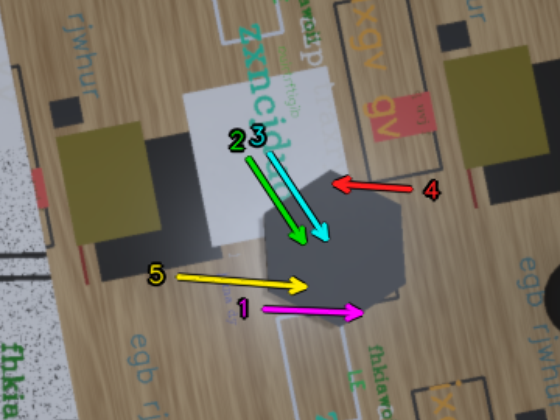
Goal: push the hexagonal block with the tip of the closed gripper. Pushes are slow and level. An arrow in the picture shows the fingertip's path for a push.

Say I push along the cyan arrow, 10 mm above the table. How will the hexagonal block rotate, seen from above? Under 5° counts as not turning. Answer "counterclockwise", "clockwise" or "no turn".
no turn
